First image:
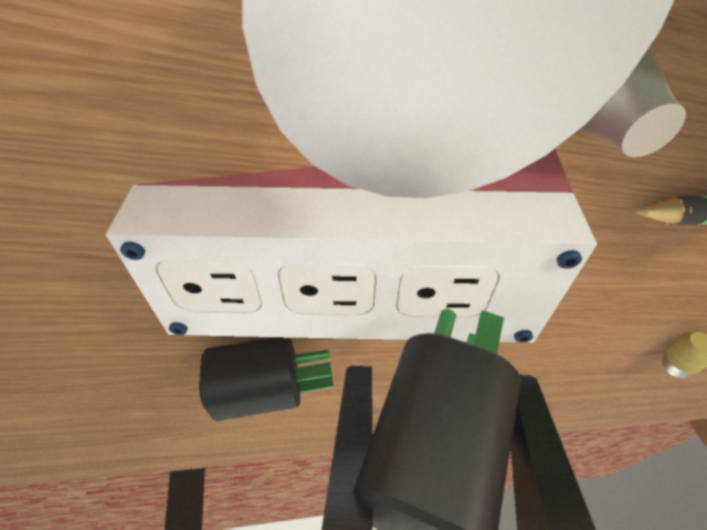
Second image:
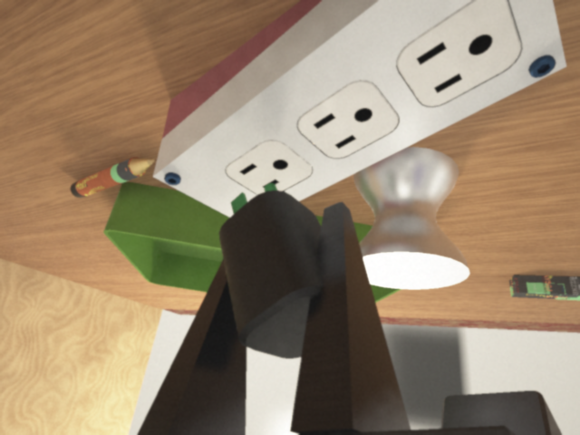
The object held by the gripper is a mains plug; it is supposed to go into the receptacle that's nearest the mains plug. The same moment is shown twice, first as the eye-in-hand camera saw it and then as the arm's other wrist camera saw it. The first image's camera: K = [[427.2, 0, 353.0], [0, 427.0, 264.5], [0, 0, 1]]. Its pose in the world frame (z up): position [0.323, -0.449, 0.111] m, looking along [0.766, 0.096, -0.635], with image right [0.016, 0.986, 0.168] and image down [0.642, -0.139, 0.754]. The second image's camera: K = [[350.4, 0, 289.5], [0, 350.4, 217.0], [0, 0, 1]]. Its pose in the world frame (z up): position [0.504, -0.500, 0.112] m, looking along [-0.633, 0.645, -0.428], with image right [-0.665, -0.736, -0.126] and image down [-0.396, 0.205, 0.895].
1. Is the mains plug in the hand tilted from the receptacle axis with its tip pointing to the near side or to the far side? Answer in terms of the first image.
far side

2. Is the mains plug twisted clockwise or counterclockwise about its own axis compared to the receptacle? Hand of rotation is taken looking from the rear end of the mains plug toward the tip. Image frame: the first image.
clockwise

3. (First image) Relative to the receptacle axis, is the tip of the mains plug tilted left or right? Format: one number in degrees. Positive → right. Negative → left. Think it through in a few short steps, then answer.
Tip at [468, 319]
50 mm back along its center line: [422, 496]
If it were straight, that would be at [502, 514]
The difference has a component of 76.4 px left
At about 4.63 px/mm, that's 76.4 / 4.63 = 16.5 mm
Its rear end leans asin(16.5 / 50) = 19° that way, so its tip points right
Final answer: 19
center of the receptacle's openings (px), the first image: [445, 293]
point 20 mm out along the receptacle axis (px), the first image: [453, 351]
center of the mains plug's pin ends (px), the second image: [258, 197]
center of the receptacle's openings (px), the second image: [269, 171]
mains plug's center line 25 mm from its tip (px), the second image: [274, 243]
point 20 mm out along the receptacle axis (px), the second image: [268, 214]
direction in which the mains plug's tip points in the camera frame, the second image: [-0.28, -0.66, 0.69]
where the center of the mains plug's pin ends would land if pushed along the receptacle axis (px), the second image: [259, 177]
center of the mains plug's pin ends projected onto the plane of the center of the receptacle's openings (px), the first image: [463, 293]

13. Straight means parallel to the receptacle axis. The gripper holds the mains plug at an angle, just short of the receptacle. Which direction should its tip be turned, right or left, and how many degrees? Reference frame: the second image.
Right, 14 degrees

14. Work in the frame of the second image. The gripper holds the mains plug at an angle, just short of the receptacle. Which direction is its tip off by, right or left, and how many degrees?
Left, 14 degrees
